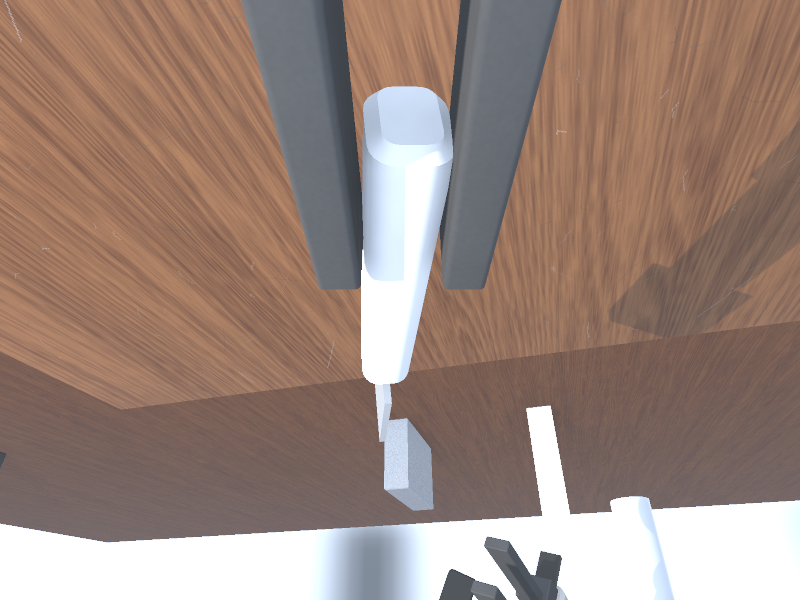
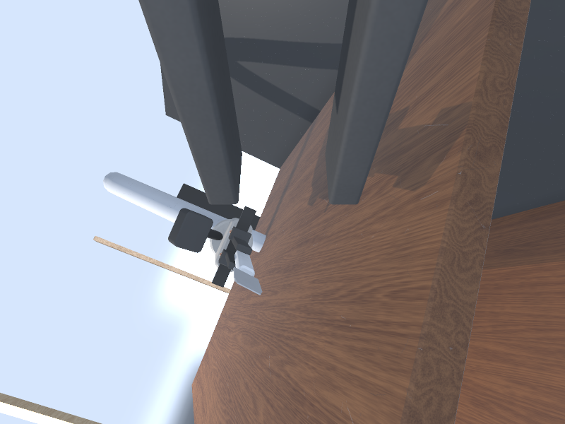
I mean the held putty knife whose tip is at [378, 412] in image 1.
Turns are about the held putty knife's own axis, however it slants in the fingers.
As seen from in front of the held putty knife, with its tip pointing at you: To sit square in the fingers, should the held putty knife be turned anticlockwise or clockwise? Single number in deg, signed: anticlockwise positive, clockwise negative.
+6

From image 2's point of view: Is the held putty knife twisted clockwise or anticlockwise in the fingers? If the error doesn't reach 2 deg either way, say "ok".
Clockwise

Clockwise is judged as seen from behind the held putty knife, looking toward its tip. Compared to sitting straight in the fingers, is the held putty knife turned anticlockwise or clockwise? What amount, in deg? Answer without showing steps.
6 deg anticlockwise
